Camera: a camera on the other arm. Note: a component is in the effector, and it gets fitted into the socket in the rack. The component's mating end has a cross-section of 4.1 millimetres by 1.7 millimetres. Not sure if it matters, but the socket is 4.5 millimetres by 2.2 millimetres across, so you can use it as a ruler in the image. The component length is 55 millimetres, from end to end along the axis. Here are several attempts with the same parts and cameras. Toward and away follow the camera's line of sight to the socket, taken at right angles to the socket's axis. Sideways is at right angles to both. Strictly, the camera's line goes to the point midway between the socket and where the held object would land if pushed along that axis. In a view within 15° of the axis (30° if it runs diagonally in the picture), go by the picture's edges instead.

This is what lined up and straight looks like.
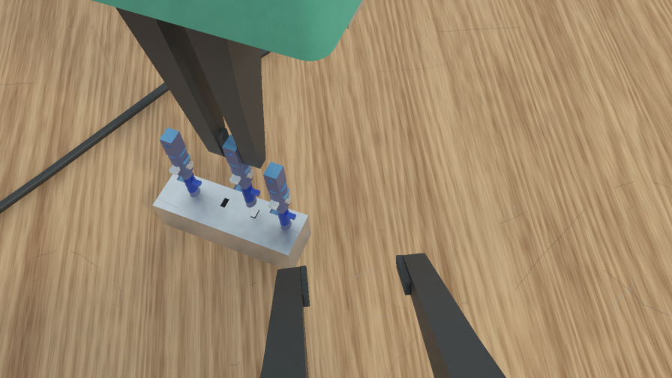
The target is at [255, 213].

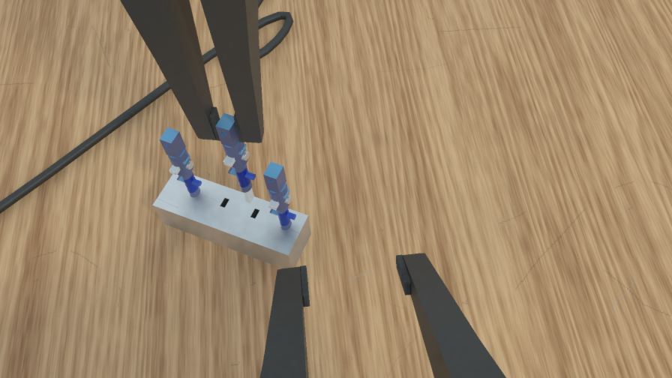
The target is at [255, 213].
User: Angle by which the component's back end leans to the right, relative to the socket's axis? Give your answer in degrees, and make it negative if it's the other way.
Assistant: 0
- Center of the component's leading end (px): [250, 199]
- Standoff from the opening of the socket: 12.8 mm

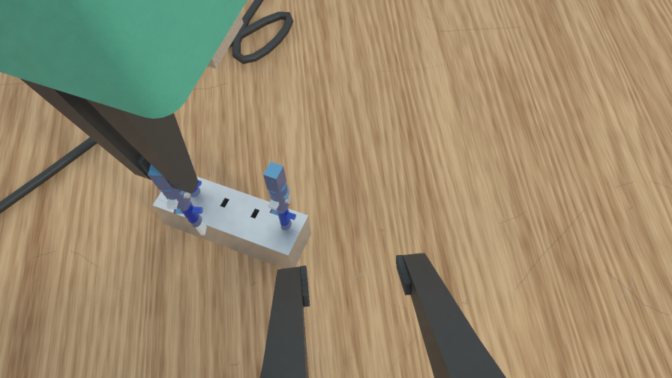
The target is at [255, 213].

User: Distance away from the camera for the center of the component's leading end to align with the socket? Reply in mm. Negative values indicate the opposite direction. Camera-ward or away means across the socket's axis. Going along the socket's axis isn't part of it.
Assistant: 7.2

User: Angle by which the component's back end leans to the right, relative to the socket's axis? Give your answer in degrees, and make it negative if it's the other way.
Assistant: -5
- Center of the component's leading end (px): [204, 231]
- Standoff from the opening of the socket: 13.9 mm

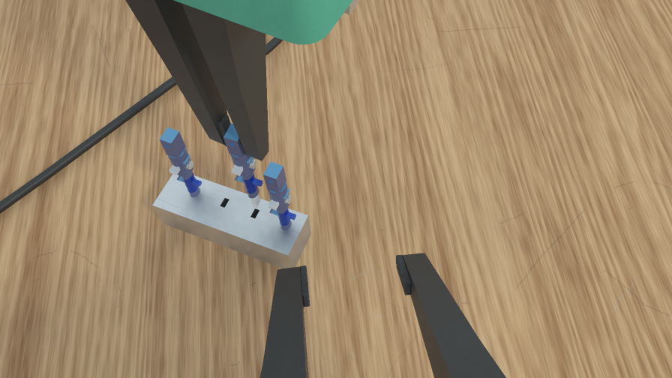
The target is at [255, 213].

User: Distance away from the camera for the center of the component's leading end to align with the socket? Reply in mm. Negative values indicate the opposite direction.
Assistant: 1.8

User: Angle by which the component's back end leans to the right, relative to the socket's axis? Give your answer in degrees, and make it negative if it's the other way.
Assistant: 0
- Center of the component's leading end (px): [257, 204]
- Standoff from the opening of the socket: 10.3 mm

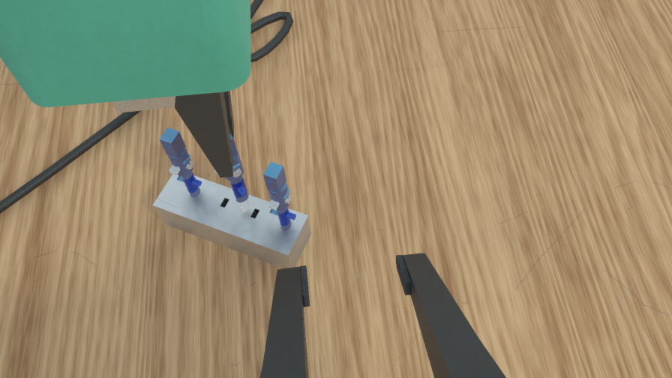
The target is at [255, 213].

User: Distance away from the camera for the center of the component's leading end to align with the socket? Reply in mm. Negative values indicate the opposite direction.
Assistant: -2.4

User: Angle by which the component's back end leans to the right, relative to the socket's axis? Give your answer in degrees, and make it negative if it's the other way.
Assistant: 0
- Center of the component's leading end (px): [246, 209]
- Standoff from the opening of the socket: 2.2 mm

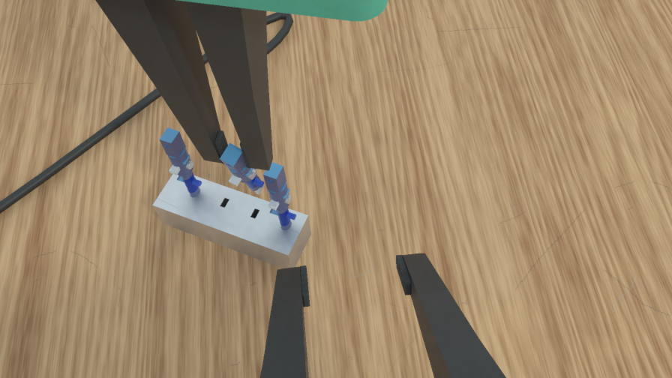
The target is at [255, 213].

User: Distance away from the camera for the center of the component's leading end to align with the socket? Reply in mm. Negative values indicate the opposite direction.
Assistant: 1.8

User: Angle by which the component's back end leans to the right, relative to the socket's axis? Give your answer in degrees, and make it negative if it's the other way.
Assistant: -7
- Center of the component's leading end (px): [259, 189]
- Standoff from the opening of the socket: 20.8 mm

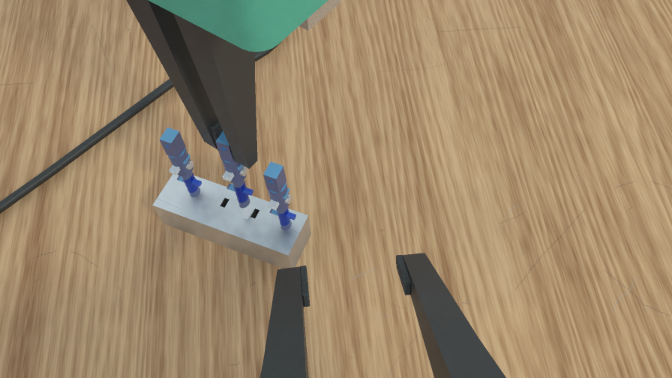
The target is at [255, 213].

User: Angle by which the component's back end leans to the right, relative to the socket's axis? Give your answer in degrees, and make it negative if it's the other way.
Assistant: 2
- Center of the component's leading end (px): [248, 215]
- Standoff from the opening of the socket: 0.3 mm

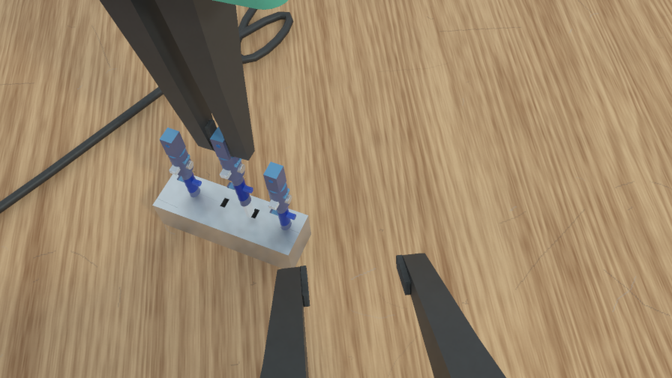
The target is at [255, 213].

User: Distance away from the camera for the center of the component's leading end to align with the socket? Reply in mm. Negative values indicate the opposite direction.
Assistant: 1.3

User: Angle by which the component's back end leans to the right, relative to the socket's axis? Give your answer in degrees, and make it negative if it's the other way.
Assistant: -2
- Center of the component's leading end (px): [250, 214]
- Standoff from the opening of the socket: 2.8 mm
